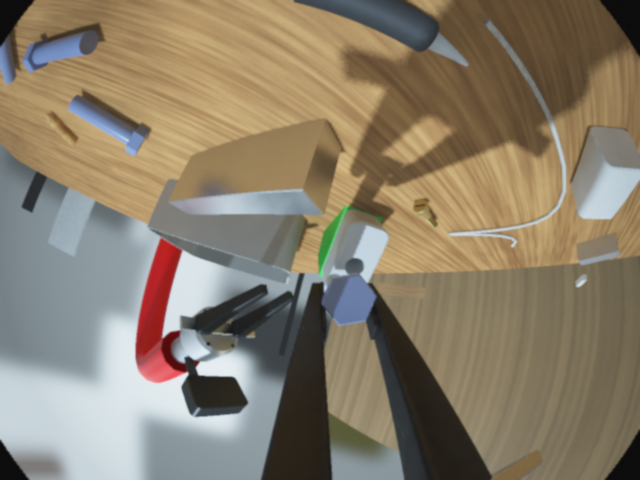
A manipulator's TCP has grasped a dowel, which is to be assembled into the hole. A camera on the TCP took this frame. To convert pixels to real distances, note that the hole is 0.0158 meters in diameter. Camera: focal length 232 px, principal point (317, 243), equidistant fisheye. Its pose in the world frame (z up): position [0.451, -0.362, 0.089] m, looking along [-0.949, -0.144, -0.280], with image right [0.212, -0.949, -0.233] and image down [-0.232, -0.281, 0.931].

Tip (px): (334, 282)
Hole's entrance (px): (354, 267)
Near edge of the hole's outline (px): (352, 258)
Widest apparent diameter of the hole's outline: 20 px
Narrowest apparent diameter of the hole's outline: 17 px
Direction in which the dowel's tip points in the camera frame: [-0.01, 0.07, 1.00]
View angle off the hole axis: 31.1°
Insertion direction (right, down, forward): [-0.02, -0.40, 0.92]
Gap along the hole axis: 9 mm
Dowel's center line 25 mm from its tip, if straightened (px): (338, 303)
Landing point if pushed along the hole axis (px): (333, 276)

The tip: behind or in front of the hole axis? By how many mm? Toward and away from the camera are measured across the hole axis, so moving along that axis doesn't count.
4 mm behind

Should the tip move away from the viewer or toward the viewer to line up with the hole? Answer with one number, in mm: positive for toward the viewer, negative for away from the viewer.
+4

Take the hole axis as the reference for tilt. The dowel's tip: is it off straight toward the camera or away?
Away, by 26.9°.

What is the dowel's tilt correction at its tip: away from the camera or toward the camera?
The tip needs 26.9° toward the camera.

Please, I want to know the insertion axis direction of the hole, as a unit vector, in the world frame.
[-0.78, 0.00, -0.62]

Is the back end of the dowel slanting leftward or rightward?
It slants rightward.

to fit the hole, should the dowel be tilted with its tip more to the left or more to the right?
right

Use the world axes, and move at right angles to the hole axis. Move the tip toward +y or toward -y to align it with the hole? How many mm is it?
13 mm -y

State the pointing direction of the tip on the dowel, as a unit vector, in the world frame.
[-0.96, -0.16, -0.21]
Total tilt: 27.6°
